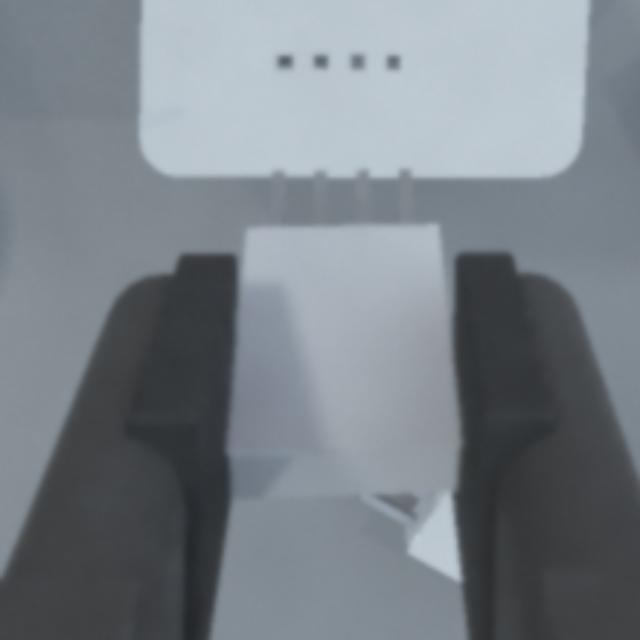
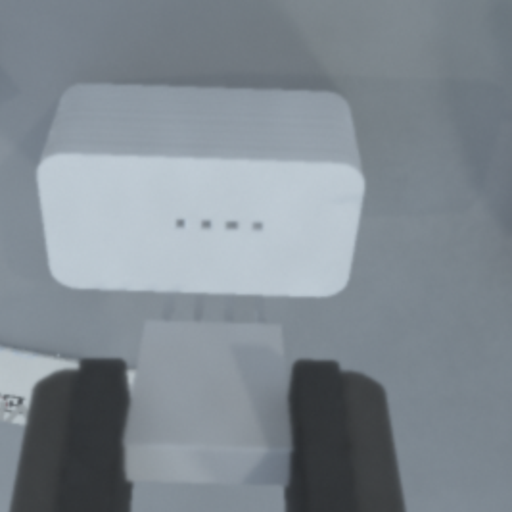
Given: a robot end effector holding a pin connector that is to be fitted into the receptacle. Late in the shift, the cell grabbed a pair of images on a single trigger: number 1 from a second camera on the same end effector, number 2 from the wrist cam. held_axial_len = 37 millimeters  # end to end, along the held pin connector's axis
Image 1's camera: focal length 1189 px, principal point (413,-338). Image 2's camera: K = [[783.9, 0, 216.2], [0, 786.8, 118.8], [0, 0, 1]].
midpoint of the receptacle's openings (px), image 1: (339,63)
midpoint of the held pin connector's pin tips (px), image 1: (342,174)
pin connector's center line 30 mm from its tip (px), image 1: (343,403)
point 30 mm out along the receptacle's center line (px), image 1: (340,177)
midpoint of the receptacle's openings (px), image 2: (218,225)
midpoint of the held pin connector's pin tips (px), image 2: (214,298)
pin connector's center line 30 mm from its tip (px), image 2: (208,426)
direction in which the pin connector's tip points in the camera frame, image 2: [0.02, -0.36, 0.93]
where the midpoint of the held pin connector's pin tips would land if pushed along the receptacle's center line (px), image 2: (217,210)
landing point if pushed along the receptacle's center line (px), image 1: (340,90)
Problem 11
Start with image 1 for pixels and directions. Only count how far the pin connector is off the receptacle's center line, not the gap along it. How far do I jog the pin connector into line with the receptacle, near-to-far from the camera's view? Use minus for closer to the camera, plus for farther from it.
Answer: -4.0 mm
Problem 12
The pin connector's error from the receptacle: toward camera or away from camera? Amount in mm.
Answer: Away from camera, 4.0 mm.
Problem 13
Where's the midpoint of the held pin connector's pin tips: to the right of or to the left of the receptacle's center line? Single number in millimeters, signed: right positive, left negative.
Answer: +0.2
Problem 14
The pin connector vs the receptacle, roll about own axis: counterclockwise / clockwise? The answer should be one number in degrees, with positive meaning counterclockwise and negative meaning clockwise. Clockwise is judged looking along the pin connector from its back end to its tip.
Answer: +1
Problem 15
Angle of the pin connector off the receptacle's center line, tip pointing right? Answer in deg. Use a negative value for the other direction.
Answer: 0
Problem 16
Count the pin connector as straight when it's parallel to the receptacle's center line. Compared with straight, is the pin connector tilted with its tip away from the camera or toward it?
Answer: It's tilted with its tip toward the camera.
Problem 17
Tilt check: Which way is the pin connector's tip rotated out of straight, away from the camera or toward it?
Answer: The tip is rotated 14° toward the camera.
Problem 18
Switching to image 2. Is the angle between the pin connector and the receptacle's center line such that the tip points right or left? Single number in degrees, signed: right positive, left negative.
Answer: 0
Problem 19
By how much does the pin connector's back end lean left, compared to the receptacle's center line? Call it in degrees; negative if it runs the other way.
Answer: 0
